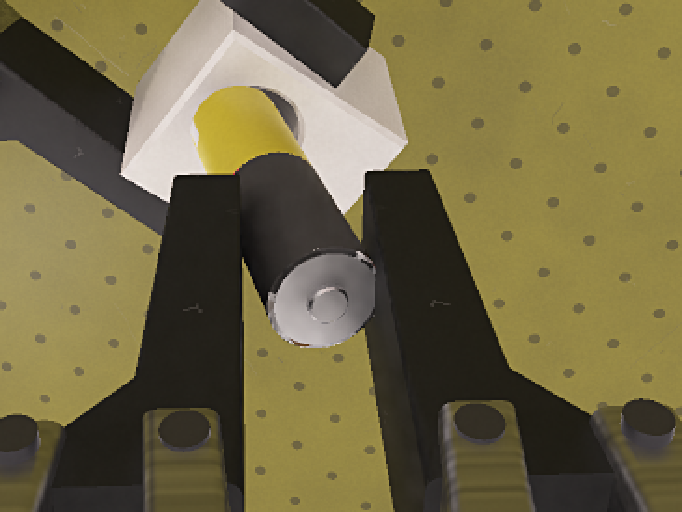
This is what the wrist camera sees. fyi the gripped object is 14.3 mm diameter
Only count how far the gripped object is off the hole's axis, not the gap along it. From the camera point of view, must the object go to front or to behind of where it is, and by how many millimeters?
To behind, 2.3 mm
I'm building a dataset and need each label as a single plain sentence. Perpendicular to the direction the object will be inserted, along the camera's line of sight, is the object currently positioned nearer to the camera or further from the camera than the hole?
It is positioned nearer to the camera.
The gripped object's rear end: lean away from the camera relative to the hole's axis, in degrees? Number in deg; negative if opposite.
-3
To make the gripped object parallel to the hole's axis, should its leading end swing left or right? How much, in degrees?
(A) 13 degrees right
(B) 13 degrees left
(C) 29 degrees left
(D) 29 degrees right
A
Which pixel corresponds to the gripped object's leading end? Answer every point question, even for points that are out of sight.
[234, 125]
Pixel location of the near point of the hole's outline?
[253, 90]
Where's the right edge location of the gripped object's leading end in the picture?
[277, 120]
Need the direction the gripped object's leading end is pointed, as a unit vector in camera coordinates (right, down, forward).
[-0.25, -0.39, 0.89]
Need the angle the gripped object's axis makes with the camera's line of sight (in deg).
28 degrees
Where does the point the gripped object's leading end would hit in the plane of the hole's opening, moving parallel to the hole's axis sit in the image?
[234, 119]
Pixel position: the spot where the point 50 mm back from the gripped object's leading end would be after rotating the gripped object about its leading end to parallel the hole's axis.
[234, 328]
